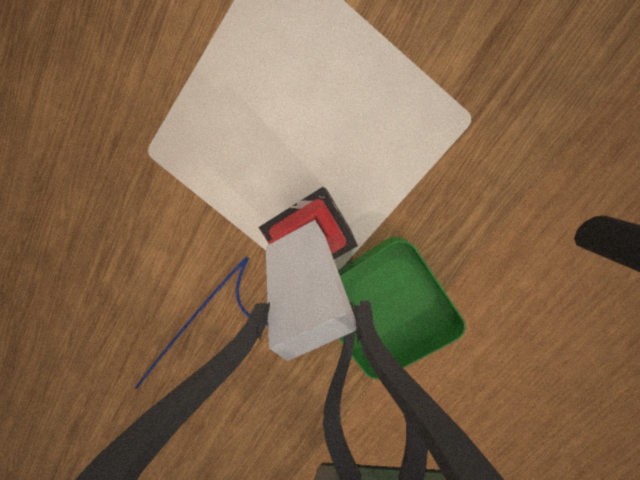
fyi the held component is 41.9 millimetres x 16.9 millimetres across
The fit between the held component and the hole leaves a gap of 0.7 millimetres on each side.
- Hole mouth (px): [299, 240]
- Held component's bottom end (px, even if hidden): [295, 240]
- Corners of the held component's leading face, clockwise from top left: [266, 246], [314, 220], [323, 235], [278, 259]
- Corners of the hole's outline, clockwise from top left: [273, 243], [315, 218], [326, 236], [284, 261]
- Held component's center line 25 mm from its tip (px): [299, 262]
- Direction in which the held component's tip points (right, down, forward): [-0.17, -0.60, 0.78]
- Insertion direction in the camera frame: [0.09, -0.19, 0.98]
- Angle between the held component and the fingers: 22°
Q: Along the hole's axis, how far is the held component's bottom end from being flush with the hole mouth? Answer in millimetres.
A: Can't tell exactly when looking along the axis: probably 7 to 29 mm. A side view would help.
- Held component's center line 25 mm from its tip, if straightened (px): [289, 247]
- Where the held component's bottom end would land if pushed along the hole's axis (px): [300, 235]
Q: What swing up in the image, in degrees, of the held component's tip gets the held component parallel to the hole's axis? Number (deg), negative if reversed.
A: -26
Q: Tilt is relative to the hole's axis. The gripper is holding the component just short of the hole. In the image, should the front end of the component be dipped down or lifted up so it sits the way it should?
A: down
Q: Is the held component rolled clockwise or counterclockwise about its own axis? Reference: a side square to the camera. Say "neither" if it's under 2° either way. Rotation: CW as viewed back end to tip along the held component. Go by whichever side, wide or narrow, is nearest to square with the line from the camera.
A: Counterclockwise
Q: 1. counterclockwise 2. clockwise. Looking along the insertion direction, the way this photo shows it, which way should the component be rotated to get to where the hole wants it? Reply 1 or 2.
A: 1
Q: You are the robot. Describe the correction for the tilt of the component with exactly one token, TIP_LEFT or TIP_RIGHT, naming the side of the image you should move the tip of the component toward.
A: TIP_RIGHT
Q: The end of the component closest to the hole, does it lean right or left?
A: It leans left.
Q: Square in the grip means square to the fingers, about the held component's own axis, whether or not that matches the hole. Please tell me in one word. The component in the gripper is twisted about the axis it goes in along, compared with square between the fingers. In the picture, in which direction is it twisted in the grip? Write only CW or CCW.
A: CCW
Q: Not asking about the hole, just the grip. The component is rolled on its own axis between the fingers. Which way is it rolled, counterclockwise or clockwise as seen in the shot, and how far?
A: Counterclockwise, 25°
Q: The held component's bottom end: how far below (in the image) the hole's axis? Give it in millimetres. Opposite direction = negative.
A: -5
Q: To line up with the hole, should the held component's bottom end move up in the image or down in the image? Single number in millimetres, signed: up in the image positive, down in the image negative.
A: -5
